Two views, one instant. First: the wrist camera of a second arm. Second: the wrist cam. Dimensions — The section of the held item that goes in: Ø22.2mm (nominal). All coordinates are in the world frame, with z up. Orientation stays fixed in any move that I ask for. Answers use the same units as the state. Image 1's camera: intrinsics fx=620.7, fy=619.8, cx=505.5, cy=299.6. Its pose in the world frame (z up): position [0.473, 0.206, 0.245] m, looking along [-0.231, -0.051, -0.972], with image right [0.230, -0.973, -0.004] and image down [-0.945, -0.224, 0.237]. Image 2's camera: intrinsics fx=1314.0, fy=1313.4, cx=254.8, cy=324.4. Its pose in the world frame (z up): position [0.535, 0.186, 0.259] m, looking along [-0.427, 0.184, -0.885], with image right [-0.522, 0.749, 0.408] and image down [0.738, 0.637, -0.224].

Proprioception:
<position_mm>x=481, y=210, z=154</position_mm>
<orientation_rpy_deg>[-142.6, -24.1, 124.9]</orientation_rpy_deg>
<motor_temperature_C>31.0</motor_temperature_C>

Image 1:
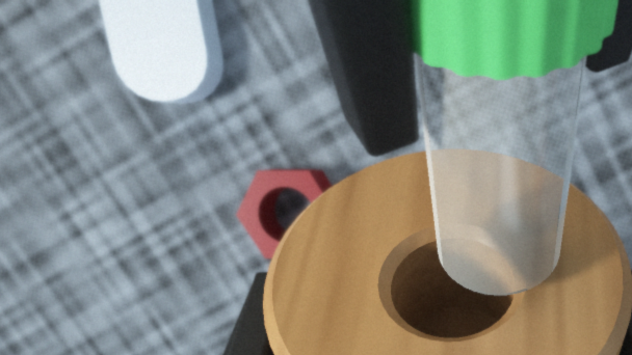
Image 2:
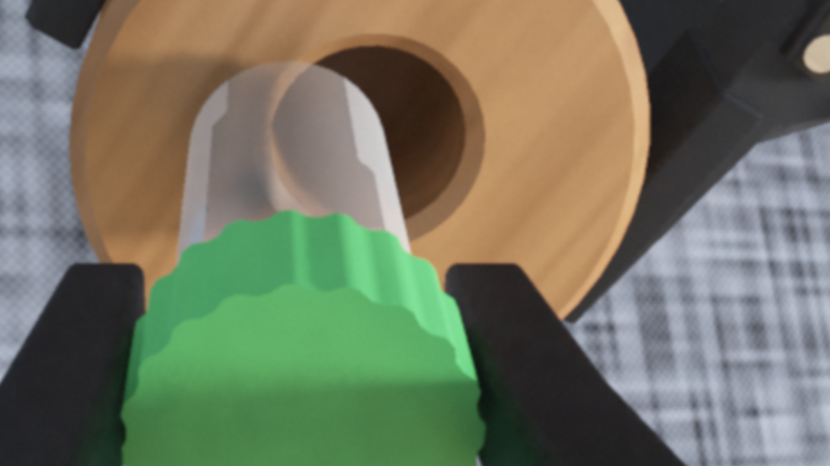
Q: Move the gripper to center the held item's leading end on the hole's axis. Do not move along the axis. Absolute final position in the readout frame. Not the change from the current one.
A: x=476, y=217, z=158
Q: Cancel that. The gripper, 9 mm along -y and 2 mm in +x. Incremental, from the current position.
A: x=2, y=-9, z=0
